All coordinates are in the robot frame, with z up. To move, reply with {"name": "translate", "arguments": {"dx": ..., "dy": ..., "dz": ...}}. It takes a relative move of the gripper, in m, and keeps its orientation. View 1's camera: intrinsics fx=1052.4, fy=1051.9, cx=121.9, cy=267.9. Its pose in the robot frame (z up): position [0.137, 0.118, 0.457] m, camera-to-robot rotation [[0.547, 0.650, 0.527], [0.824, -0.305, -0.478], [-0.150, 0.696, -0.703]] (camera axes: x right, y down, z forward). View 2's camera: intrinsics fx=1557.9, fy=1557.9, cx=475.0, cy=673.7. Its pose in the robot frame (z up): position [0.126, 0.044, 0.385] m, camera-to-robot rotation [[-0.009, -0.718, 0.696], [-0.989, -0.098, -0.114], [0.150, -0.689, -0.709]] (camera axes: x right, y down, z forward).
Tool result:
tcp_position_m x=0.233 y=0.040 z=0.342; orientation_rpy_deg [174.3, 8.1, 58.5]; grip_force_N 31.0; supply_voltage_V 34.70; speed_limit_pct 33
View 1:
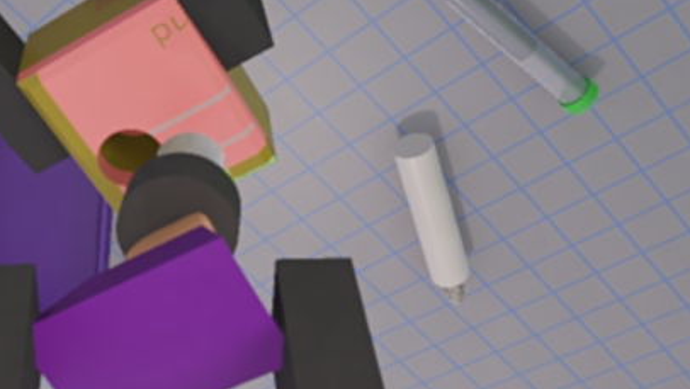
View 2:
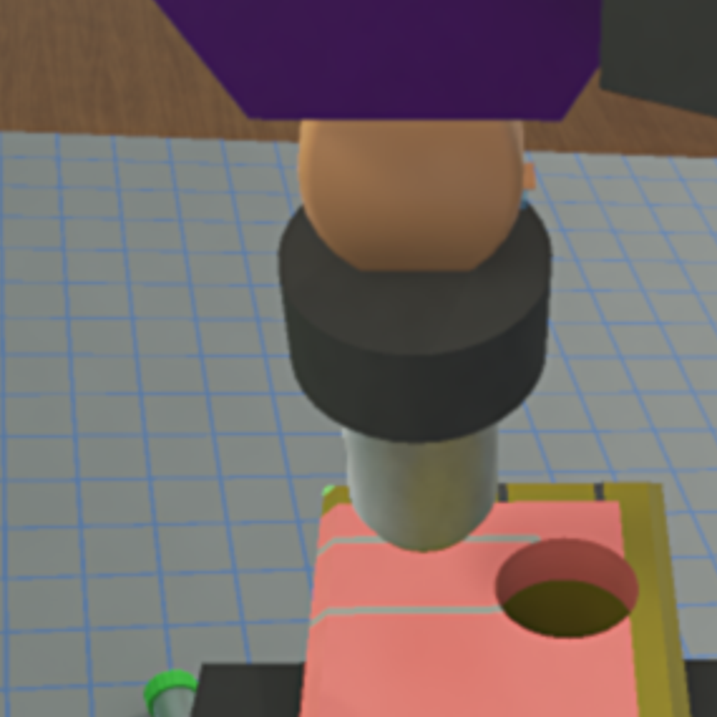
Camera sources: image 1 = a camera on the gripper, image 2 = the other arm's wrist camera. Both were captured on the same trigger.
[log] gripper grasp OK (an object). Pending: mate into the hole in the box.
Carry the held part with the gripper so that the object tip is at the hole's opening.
{"name": "translate", "arguments": {"dx": -0.001, "dy": -0.016, "dz": -0.007}}
